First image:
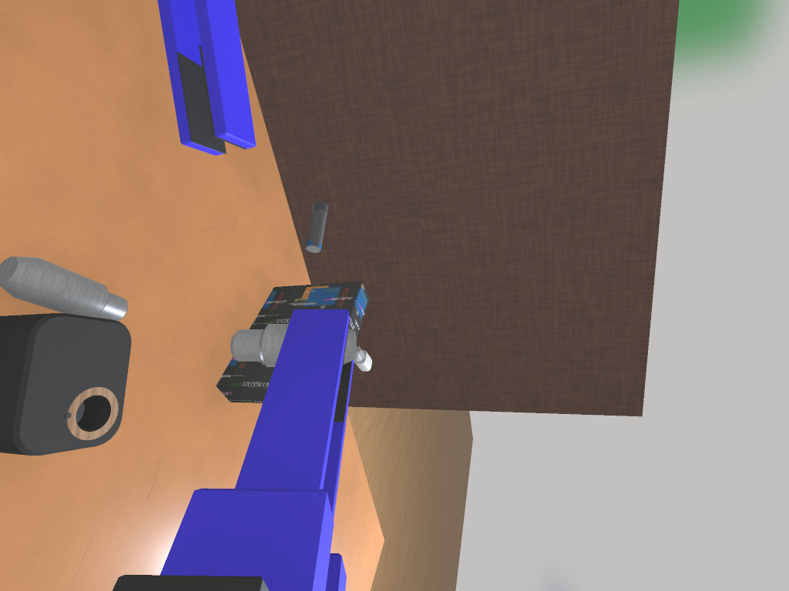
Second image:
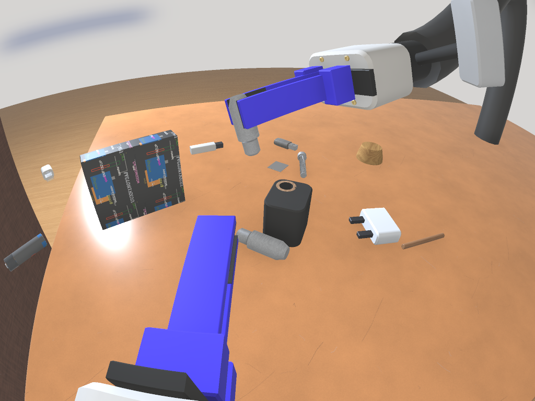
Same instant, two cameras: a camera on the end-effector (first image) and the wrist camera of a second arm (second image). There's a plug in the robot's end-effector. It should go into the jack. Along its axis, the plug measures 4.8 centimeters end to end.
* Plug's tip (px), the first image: (234, 345)
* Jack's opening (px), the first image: (94, 413)
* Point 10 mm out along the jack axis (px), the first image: (114, 414)
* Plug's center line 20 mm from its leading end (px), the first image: (284, 345)
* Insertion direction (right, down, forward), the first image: [-0.95, 0.05, 0.30]
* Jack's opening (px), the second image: (286, 185)
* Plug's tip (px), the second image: (253, 153)
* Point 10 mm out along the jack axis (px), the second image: (287, 176)
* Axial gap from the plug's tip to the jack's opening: 40 mm
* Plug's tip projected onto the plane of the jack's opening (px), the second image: (252, 195)
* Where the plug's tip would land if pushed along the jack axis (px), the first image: (156, 346)

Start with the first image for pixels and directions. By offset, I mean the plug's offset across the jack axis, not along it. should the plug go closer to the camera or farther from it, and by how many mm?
closer to the camera, 23 mm

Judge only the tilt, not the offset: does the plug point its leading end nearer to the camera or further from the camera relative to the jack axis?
Nearer

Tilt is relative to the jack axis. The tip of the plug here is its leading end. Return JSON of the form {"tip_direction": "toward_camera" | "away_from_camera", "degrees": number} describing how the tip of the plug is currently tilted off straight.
{"tip_direction": "toward_camera", "degrees": 16}

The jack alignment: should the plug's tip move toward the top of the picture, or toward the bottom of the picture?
Down

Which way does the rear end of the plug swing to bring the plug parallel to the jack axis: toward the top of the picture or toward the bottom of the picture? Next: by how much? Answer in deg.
1° down
